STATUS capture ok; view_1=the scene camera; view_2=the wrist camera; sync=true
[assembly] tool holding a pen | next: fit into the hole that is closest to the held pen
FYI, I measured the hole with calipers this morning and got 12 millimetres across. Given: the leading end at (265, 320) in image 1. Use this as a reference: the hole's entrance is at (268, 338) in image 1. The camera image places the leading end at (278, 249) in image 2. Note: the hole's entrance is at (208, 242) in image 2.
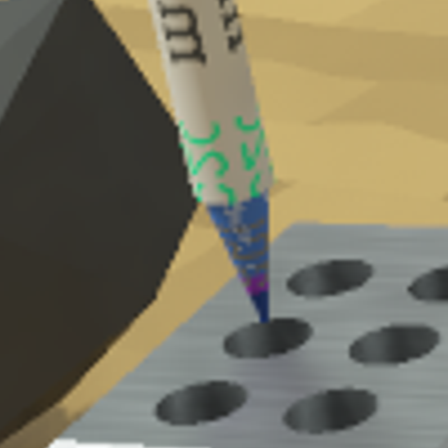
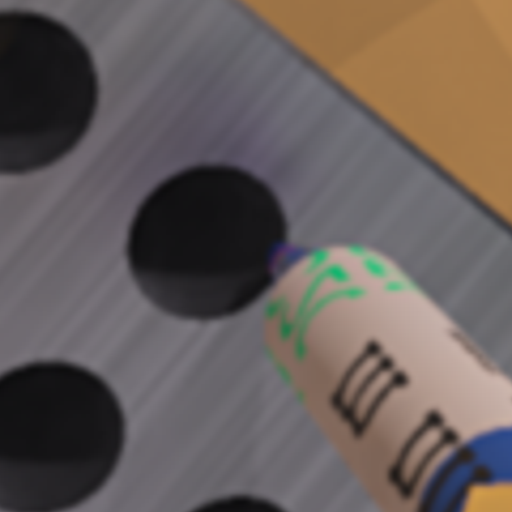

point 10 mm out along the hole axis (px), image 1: (254, 268)
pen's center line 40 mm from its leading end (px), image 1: (201, 42)
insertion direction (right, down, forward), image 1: [0.14, 0.89, 0.43]
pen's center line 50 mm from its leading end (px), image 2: (463, 465)
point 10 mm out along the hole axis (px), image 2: (240, 281)
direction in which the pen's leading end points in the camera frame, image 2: [-0.38, -0.18, 0.91]
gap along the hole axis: 0 mm
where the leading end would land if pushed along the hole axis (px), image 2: (278, 249)
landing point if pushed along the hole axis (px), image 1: (265, 322)
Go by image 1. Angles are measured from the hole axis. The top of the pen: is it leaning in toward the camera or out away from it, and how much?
In toward the camera, 2.6 degrees
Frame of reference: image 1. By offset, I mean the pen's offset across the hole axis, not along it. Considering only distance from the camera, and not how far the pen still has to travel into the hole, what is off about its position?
It is too far from the camera
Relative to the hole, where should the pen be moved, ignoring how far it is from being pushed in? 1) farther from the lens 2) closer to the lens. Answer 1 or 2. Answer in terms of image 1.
2
